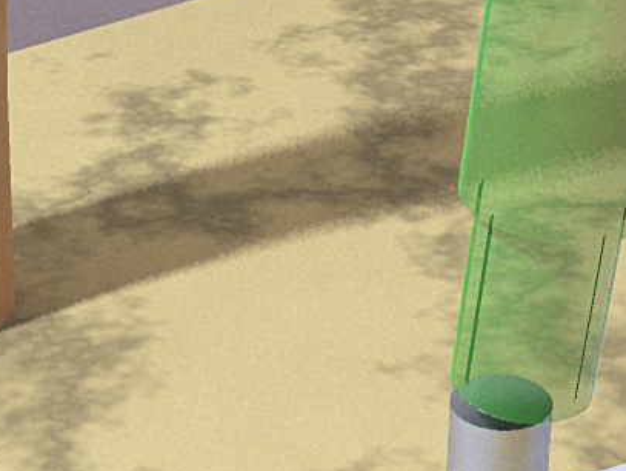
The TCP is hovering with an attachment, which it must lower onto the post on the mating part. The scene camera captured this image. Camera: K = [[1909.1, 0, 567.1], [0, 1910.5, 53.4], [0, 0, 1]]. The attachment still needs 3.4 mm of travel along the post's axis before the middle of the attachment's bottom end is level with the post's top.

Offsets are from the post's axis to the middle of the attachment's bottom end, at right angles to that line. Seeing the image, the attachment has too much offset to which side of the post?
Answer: The right

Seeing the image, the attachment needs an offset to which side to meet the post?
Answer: The left

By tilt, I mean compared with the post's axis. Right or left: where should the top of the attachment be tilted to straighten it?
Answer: left

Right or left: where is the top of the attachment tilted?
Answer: right

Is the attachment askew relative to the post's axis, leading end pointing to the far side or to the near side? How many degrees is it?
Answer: 0.3 degrees to the near side

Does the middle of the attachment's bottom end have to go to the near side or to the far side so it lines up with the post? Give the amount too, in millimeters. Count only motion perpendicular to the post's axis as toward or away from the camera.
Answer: 1 mm to the far side

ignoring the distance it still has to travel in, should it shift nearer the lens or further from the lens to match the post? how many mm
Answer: further from the lens, 1 mm

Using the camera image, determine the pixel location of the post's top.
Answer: [501, 401]

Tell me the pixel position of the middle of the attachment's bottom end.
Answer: [521, 384]

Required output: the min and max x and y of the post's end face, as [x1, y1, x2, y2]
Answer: [449, 374, 552, 430]

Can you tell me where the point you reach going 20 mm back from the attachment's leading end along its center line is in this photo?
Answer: [546, 235]

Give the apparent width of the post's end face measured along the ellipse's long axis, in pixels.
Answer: 103

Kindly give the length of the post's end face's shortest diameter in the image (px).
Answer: 56

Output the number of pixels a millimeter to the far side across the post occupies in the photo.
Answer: 4.6

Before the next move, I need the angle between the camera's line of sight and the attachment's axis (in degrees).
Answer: 58.6

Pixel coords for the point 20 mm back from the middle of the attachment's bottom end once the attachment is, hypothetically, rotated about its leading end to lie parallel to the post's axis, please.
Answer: [531, 233]

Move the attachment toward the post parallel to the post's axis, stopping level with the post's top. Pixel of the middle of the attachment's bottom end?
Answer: [519, 409]
